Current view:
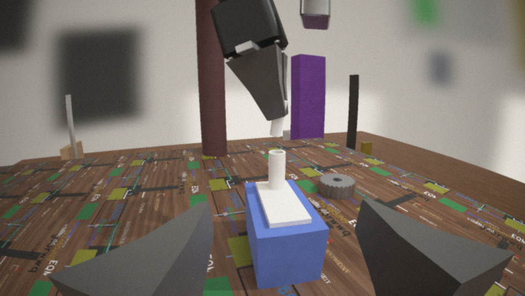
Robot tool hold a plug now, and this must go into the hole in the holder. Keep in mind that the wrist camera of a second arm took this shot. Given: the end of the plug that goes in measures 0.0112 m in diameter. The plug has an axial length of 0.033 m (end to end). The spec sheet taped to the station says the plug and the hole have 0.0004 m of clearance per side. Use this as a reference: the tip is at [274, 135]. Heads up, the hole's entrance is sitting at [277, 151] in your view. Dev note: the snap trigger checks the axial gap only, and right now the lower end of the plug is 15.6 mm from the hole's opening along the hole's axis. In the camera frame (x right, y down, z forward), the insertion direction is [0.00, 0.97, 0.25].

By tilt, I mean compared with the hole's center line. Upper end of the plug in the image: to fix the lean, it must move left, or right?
left
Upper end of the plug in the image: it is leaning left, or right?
right
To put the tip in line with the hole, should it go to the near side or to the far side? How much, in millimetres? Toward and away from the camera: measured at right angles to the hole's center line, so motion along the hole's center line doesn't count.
Hard to tell from this view: somewhere between 6.0 mm to the near side and 9.0 mm to the far side. A closer look or another angle would help.
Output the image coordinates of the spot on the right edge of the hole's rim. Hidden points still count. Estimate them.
[283, 152]
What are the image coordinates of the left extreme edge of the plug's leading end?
[269, 134]
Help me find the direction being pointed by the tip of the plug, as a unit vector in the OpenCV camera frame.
[-0.16, 0.95, 0.28]
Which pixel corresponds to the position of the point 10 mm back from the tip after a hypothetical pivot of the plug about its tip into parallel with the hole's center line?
[275, 124]
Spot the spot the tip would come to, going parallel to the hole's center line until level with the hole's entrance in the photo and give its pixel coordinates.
[274, 151]
